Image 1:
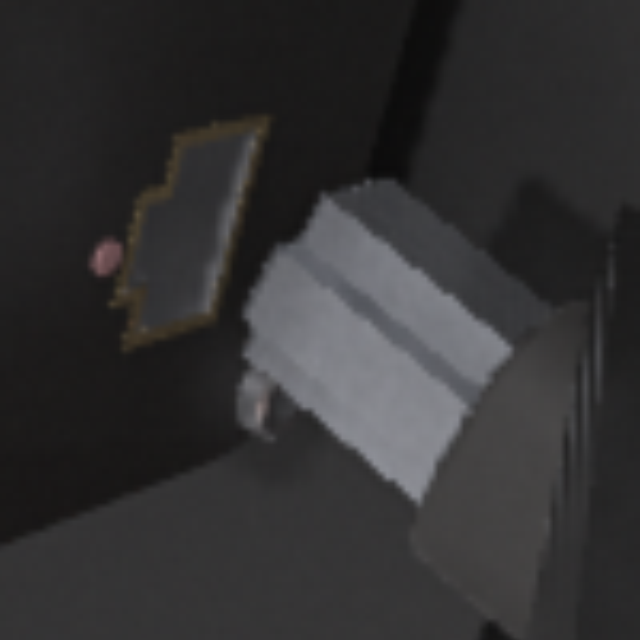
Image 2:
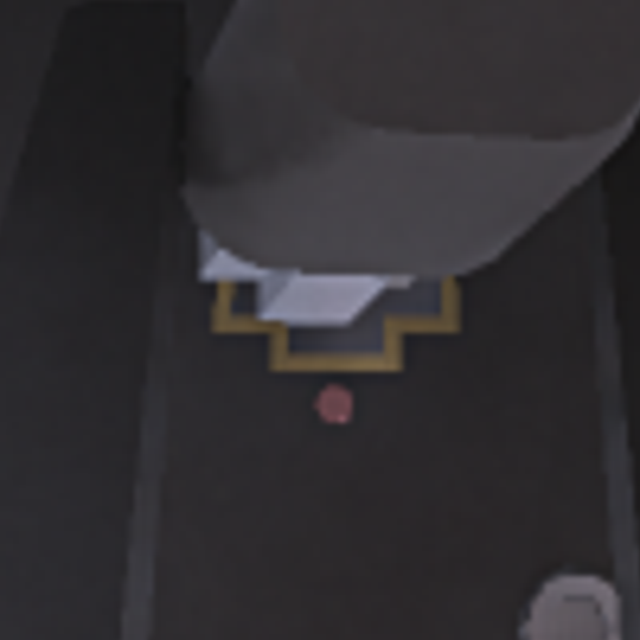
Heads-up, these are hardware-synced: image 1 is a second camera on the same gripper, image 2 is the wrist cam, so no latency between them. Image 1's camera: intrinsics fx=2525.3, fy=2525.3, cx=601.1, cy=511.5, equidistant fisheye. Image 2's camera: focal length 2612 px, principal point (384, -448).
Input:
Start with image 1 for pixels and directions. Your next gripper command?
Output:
Tilt the gripped workpiece's back end 11° toward the top of the picture and 5° toward the viewer, pivoting on its tip. Shift the gripped workpiece 1.5 mm toward the bottom of the picture and 0.8 mm away from the viewer. Then push it straight in.
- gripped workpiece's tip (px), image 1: (313, 264)
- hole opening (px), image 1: (196, 231)
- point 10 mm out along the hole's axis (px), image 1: (327, 301)
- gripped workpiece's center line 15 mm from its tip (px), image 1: (503, 421)
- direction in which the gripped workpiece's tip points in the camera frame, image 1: [-0.75, -0.62, 0.24]
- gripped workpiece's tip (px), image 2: (303, 223)
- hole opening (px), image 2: (336, 254)
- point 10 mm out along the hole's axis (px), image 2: (333, 215)
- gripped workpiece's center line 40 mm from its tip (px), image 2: (466, 15)
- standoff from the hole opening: 8.5 mm
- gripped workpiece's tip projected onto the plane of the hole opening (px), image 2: (307, 256)
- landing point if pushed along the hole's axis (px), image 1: (202, 205)

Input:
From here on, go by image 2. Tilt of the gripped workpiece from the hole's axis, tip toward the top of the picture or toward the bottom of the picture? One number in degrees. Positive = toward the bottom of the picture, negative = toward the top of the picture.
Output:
0
